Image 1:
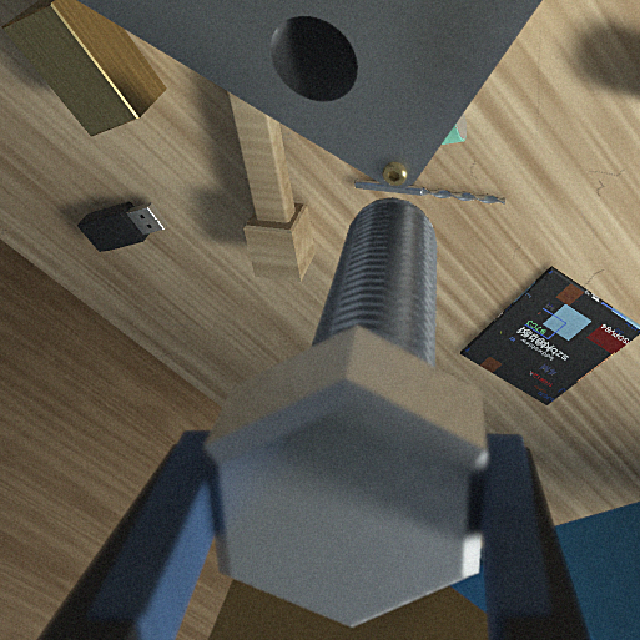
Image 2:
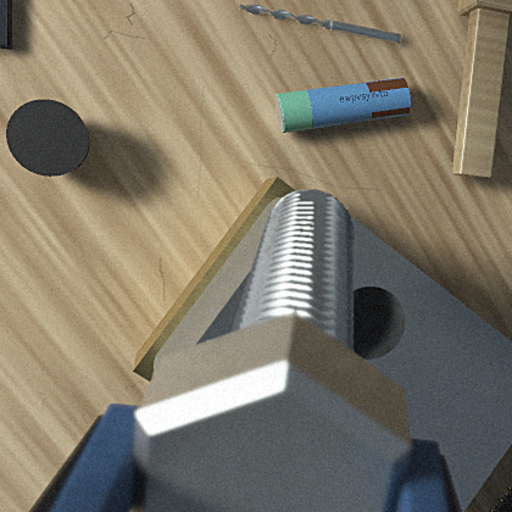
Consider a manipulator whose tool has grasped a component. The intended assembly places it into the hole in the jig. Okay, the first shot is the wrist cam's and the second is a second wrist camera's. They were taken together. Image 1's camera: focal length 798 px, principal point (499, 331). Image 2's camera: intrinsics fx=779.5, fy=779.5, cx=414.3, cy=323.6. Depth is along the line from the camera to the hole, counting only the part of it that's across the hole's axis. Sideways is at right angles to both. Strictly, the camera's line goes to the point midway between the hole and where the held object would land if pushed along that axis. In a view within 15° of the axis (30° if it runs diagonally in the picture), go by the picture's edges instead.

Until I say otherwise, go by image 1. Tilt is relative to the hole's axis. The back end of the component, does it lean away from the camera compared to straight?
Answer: No
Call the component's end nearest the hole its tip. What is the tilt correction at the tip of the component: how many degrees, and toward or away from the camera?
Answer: 21° toward the camera
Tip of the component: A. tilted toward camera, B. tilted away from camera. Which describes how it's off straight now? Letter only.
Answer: B
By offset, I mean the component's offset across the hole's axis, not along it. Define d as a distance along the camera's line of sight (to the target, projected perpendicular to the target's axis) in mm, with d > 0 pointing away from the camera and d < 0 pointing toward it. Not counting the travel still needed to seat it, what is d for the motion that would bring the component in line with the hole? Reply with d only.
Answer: -10.4
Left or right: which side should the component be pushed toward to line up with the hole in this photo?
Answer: left
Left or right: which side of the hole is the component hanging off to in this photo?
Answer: right
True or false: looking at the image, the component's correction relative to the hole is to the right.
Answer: False
